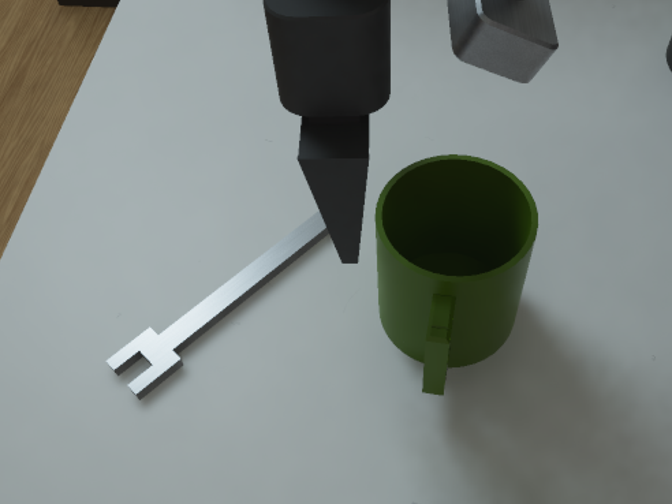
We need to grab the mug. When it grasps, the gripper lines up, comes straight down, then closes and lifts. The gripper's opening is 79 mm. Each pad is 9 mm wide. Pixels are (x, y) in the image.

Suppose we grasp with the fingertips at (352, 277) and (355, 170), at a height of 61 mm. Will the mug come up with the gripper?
No.
